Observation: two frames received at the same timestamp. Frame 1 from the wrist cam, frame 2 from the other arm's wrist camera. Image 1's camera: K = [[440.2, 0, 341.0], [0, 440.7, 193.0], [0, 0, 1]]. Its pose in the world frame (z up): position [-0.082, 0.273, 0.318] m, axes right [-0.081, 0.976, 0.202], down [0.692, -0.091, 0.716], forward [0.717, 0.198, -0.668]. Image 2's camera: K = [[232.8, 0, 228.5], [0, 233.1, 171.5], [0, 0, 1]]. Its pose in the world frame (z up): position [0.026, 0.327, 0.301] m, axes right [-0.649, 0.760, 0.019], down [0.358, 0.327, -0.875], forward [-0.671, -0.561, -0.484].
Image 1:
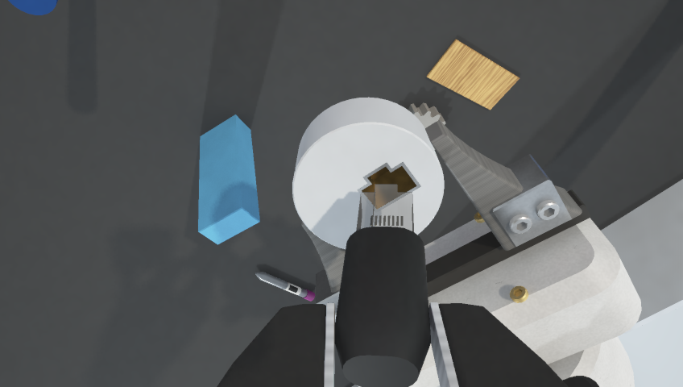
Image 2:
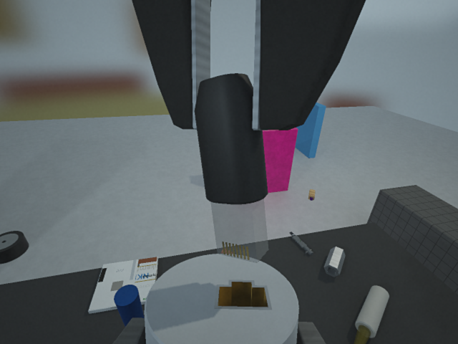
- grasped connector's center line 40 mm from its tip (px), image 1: (380, 356)
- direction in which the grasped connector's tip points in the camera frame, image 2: [0.11, 0.98, 0.16]
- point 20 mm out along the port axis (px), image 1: (397, 236)
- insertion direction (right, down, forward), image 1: [0.00, -0.53, 0.85]
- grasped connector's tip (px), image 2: (242, 252)
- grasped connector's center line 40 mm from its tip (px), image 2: (224, 92)
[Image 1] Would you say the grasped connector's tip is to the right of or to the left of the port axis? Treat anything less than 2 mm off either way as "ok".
ok
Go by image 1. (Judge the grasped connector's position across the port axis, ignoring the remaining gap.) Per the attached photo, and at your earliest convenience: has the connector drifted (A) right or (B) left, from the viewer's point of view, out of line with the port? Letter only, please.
B
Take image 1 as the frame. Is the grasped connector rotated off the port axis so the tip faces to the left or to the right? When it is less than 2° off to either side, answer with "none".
right
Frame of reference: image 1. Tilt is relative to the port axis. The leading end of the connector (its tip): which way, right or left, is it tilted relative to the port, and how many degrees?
Right, 6.8°
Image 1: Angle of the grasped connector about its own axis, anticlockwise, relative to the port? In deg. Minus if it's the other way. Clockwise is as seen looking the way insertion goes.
-32.0
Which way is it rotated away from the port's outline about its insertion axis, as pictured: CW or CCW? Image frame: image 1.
CW
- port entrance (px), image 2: (242, 296)
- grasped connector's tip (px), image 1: (386, 203)
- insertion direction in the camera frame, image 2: [-0.01, 0.98, 0.18]
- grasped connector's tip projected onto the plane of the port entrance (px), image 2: (242, 288)
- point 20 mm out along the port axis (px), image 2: (244, 222)
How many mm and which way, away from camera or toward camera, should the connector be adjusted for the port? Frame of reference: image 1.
2.6 mm away from the camera.
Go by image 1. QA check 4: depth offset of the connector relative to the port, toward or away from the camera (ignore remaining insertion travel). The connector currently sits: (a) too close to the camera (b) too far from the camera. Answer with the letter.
a
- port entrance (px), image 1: (389, 188)
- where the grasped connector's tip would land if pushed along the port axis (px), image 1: (382, 180)
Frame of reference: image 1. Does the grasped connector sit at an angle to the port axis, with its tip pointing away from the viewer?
no
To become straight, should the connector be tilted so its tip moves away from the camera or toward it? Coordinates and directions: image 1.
It should be tilted so its tip moves away from the camera.
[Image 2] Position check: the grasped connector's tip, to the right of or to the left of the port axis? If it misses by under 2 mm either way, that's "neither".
neither
